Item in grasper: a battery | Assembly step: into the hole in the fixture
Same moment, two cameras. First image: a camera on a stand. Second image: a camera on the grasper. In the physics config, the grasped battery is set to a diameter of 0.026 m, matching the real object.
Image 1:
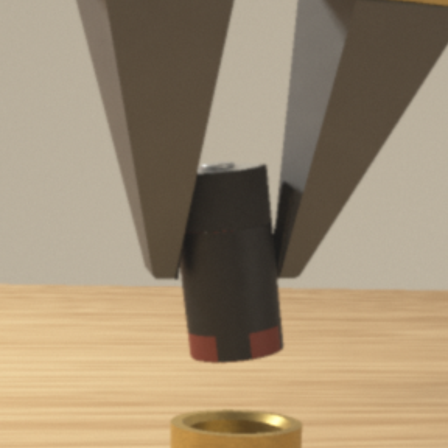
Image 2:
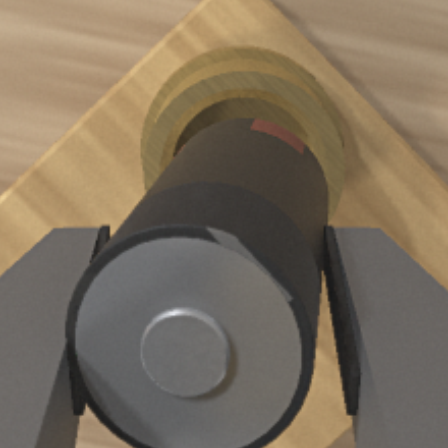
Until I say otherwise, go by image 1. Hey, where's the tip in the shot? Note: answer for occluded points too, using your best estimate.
(237, 352)
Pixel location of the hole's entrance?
(236, 422)
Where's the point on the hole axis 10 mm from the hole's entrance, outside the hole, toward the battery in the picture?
(237, 386)
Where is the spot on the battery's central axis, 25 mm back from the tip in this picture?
(227, 262)
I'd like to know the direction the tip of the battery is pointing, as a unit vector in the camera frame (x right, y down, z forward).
[0.09, 0.95, 0.28]
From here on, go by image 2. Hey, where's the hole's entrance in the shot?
(244, 170)
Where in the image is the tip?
(246, 197)
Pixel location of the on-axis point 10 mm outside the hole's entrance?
(245, 186)
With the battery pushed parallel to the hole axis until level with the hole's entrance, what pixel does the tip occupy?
(244, 165)
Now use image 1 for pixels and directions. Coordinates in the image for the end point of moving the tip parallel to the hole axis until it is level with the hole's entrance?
(235, 421)
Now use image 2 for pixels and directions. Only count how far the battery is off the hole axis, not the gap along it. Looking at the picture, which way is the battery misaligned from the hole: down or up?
Up
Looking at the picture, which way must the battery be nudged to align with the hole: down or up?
Down
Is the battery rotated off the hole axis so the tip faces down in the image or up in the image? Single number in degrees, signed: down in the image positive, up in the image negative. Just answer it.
-1
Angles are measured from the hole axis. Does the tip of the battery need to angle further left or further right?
Further left
